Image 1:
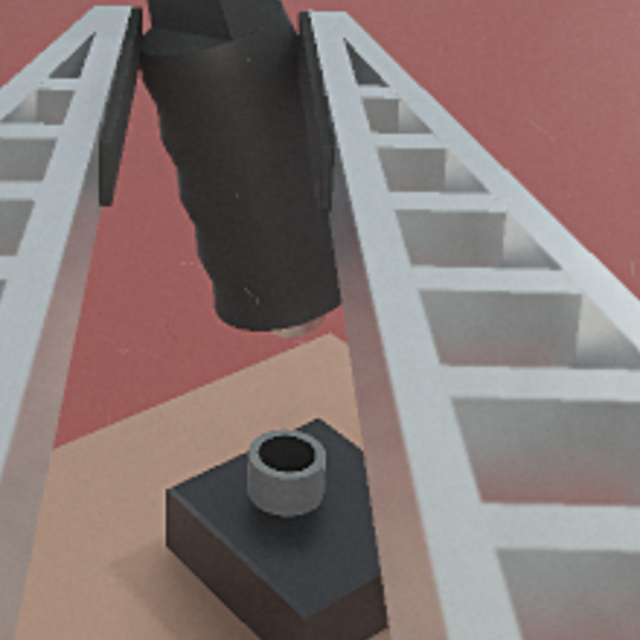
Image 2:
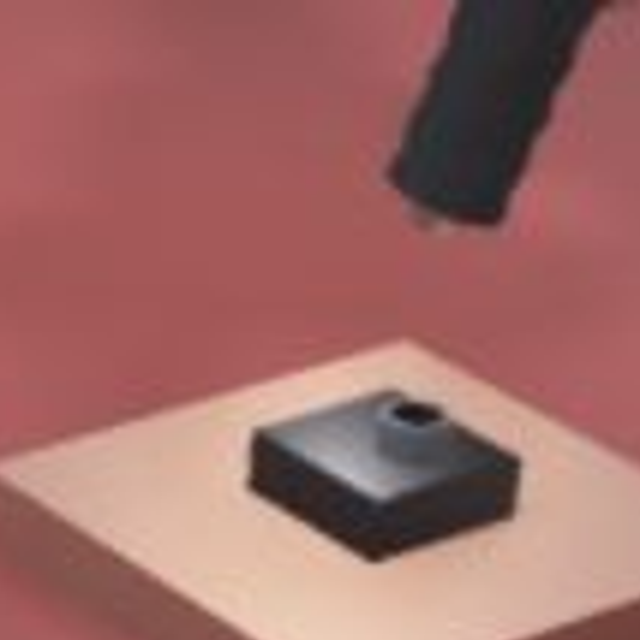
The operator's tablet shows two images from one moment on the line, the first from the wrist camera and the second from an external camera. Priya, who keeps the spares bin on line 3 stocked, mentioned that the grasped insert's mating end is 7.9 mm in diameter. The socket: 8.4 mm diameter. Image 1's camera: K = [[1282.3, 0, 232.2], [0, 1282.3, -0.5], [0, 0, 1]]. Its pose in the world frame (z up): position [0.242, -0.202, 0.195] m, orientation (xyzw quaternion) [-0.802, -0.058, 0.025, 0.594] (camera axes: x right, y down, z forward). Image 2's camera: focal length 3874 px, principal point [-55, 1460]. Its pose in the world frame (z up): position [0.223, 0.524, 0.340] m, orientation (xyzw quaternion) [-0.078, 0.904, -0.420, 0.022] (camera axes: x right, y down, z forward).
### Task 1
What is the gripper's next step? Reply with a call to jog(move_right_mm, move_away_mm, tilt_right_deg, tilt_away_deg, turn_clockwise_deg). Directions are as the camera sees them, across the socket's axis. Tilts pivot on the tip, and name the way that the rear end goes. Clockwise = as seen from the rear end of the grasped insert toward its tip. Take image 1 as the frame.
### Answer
jog(-0.6, 8.6, 17, 1, 0)

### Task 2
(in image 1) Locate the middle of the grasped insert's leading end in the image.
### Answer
[298, 320]

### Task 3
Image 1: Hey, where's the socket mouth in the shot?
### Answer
[287, 453]

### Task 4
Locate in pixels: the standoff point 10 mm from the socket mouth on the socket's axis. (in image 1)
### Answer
[290, 393]

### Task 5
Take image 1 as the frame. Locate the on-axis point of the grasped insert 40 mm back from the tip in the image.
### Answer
[215, 42]

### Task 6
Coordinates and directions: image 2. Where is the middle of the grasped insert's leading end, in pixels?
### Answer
[432, 225]

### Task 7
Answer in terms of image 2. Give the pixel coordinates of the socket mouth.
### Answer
[416, 413]

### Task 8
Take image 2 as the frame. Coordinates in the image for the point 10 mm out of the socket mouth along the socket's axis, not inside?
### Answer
[423, 353]

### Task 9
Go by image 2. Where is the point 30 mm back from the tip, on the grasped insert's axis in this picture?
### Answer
[512, 40]

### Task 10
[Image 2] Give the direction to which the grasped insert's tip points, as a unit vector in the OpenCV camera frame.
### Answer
[-0.32, 0.72, 0.62]

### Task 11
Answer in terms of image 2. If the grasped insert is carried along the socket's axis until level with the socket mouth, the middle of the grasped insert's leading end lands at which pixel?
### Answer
[413, 390]

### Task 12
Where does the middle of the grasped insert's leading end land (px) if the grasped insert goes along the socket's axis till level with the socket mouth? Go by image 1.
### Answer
[289, 493]

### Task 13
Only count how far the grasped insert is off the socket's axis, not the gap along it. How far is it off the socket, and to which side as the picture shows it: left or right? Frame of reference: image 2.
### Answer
0.9 mm to the left

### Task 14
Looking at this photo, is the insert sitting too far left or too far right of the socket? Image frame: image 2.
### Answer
It's sitting too far left.

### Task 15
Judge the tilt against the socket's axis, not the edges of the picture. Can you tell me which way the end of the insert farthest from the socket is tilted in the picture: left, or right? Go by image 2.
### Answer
Right

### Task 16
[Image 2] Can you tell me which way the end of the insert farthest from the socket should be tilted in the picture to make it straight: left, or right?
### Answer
Left
